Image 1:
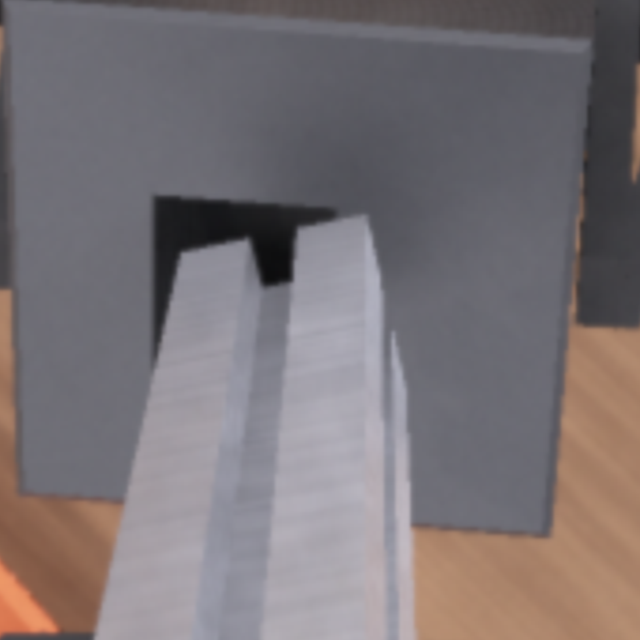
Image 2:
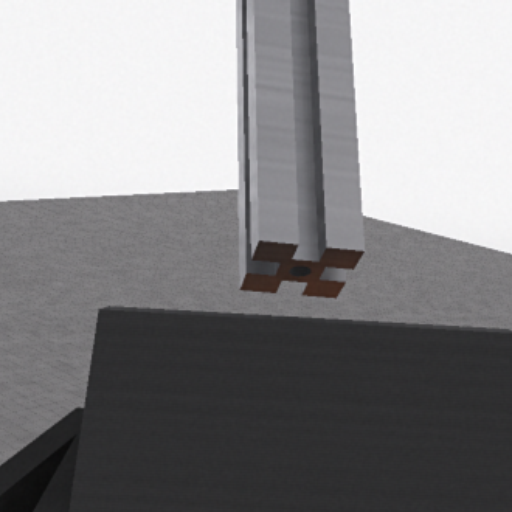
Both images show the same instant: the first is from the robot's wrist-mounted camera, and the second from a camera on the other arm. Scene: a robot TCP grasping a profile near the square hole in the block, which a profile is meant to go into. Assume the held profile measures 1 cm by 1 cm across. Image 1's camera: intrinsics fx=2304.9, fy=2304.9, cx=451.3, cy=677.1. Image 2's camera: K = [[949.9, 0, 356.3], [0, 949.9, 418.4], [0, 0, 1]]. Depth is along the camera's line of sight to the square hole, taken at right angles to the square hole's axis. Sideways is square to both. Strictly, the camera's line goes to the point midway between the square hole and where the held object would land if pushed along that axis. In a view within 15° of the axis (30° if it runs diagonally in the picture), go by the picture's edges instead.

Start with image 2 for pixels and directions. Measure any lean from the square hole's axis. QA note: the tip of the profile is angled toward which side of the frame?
Right

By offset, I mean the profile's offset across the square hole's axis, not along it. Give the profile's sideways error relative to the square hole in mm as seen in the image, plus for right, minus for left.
-4 mm

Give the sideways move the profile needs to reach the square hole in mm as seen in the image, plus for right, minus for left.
+4 mm

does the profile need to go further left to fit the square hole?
no

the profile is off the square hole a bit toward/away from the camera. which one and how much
toward, 2 mm

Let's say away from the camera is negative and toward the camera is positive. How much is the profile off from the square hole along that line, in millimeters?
+2 mm

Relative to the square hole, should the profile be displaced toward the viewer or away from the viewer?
Away from the viewer
